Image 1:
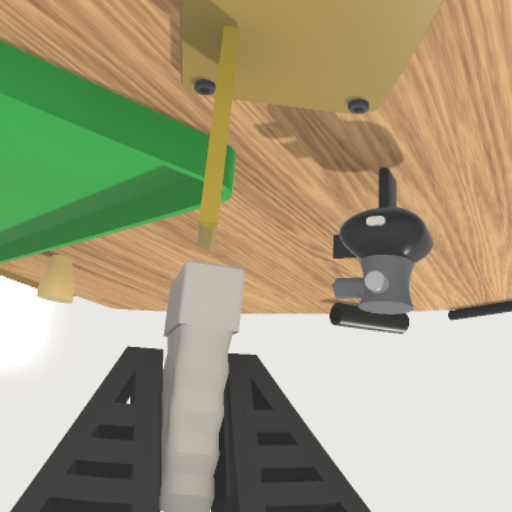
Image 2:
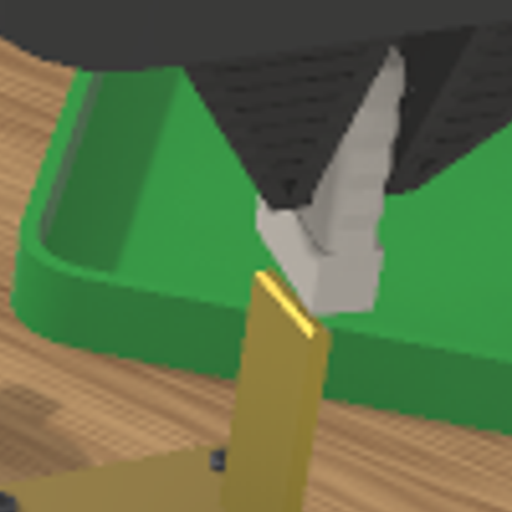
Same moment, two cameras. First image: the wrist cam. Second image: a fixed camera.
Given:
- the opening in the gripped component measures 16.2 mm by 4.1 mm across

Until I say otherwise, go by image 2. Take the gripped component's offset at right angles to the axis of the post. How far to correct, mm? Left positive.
2 mm
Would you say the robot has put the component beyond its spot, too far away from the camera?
No
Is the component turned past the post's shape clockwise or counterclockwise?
clockwise
